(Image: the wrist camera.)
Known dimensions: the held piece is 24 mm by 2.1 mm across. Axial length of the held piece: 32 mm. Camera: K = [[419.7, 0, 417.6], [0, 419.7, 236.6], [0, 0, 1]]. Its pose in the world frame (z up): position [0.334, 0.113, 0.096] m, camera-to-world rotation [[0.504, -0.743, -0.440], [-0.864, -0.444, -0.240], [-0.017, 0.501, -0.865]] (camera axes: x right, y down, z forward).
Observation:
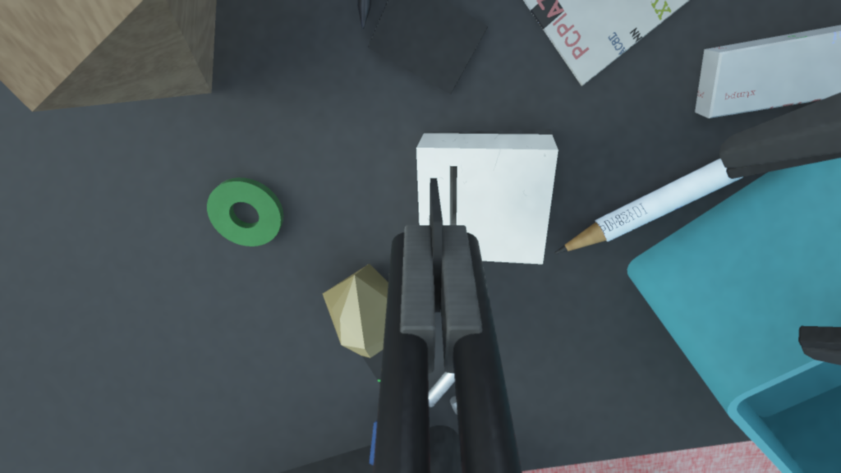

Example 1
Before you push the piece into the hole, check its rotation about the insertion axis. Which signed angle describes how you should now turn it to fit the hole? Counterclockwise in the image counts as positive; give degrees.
+2°
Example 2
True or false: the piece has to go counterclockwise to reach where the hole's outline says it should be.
True.
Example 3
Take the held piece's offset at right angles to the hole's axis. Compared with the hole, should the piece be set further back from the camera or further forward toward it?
Further back
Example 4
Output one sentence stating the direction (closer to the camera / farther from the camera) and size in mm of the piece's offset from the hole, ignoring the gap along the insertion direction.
The piece is 5 mm closer to the camera.
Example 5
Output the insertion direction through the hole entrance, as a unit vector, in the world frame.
[0.07, -0.12, -0.99]
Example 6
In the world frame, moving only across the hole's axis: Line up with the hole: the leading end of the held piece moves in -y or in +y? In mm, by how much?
6 mm -y
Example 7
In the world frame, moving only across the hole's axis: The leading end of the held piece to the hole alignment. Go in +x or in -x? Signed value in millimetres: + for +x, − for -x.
-3
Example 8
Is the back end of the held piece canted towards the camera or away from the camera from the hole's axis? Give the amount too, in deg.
6° towards
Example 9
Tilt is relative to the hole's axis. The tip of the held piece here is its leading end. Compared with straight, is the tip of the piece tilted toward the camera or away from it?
The tip is tilted 6° away from the camera.
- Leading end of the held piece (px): (432, 216)
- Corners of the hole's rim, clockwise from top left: (449, 165), (457, 165), (456, 229), (449, 228)
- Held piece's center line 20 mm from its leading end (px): (435, 246)
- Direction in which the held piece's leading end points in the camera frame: [0.00, -0.43, 0.90]
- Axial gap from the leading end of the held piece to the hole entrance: 25 mm
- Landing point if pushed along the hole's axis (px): (441, 183)
